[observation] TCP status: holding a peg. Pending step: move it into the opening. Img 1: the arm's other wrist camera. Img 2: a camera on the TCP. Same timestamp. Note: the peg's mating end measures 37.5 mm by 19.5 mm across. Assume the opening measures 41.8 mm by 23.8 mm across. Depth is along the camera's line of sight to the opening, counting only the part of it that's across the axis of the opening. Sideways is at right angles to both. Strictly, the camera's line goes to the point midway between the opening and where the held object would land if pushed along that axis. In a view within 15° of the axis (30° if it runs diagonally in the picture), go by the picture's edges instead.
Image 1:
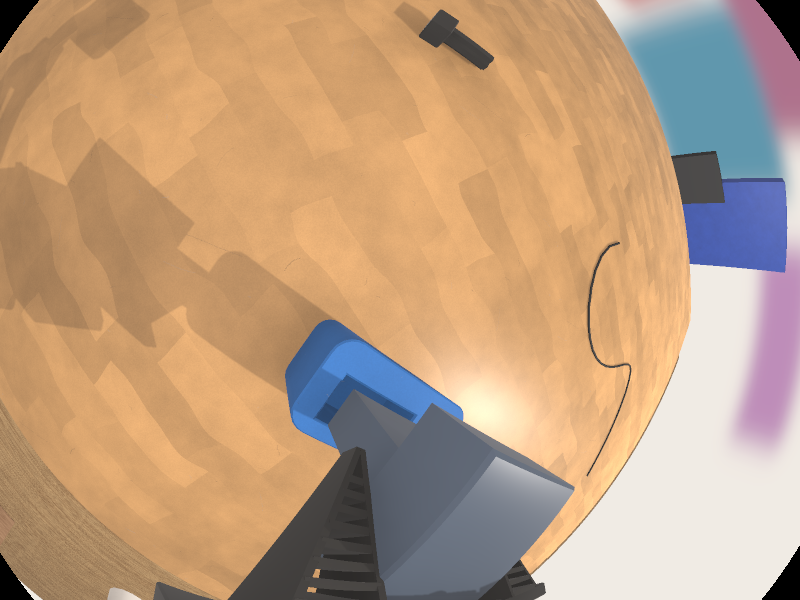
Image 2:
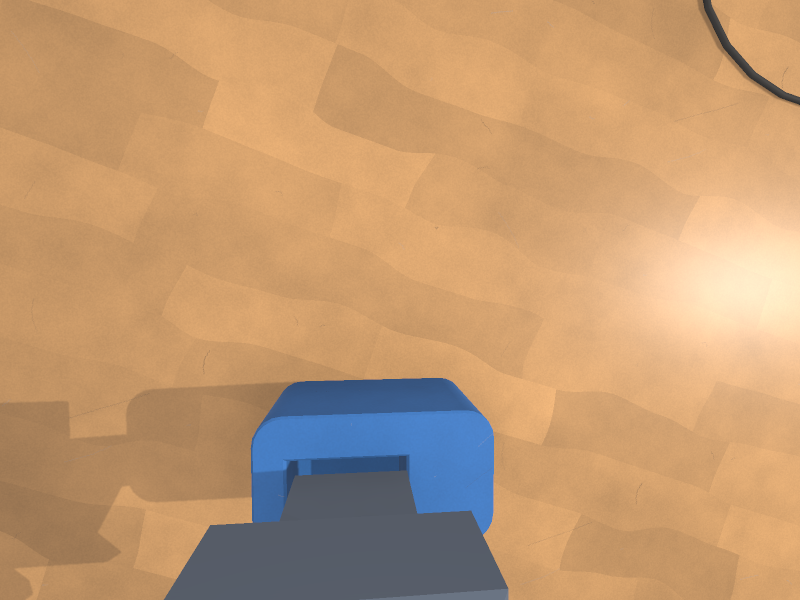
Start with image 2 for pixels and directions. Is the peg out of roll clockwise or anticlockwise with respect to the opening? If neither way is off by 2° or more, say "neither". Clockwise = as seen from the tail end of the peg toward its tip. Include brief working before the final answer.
Across its tip, its midline runs from (295, 504) to (407, 498)
Matched to the opening, that would run from (295, 504) to (407, 498)
So it's rolled about 0°
Answer: neither
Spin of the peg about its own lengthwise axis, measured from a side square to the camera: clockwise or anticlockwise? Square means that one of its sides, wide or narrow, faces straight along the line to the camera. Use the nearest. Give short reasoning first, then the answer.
Across its tip, its midline runs from (295, 504) to (407, 498)
Square to the camera, that would run from (295, 501) to (407, 501)
So it's rolled about 3° anticlockwise
Answer: Anticlockwise
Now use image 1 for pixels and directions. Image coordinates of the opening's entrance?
(368, 418)
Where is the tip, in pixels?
(374, 425)
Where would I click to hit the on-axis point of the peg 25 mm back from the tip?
(397, 455)
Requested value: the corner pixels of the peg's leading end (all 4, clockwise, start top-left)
(353, 388), (416, 424), (392, 455), (327, 424)
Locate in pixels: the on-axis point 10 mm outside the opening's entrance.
(375, 428)
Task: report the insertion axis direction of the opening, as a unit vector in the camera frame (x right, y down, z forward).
[-0.40, -0.11, 0.91]
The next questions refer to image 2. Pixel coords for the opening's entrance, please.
(347, 493)
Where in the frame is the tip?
(351, 501)
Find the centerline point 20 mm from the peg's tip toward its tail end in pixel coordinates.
(350, 537)
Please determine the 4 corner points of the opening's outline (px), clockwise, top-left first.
(285, 462), (406, 457), (406, 522), (286, 529)
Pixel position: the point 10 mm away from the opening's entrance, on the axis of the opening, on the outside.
(346, 508)
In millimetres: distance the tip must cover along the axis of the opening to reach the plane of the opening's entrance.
5.0 mm
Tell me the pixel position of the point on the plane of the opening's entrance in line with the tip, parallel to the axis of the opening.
(352, 493)
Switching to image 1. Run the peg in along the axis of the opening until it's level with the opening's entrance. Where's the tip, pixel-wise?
(370, 420)
